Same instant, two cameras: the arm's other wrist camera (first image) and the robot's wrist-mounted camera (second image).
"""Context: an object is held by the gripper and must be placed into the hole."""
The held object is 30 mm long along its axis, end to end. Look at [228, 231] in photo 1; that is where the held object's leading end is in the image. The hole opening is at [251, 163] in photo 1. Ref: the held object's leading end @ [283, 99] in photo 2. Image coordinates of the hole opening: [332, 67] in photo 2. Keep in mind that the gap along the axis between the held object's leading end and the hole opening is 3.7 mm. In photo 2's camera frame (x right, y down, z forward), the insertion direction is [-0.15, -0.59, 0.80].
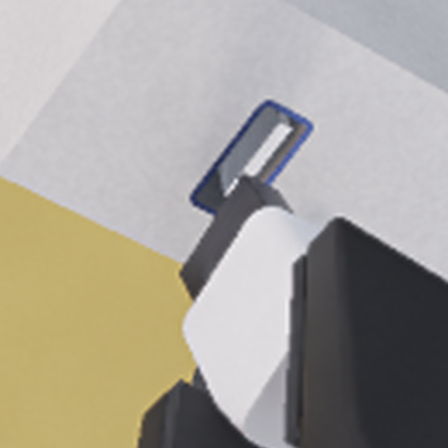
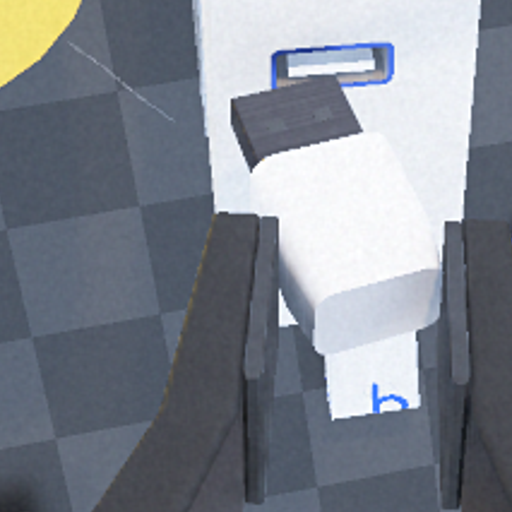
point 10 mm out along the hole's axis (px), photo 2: [344, 130]
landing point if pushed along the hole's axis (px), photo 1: [223, 210]
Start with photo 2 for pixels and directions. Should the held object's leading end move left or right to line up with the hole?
right
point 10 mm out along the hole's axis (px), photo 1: [265, 221]
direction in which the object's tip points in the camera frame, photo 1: [-0.31, -0.27, 0.91]
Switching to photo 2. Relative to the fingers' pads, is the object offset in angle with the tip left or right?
left
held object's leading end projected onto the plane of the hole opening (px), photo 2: [279, 77]
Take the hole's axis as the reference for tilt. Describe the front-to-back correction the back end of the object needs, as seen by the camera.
Leaning toward the camera
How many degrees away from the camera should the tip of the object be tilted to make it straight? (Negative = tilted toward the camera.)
2°
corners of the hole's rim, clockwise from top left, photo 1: [267, 104], [308, 126], [235, 220], [193, 199]
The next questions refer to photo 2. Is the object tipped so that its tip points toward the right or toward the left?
Its tip points toward the left.
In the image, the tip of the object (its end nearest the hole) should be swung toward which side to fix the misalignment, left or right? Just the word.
right
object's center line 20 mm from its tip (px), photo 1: [285, 328]
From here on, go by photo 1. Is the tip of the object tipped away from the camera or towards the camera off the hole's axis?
away
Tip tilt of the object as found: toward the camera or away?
As found, the tip is tilted 8° away from the camera.
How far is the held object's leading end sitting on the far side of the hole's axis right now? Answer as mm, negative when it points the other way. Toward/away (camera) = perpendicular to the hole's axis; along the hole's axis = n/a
4.7
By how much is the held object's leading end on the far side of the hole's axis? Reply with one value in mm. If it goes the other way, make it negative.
4.7
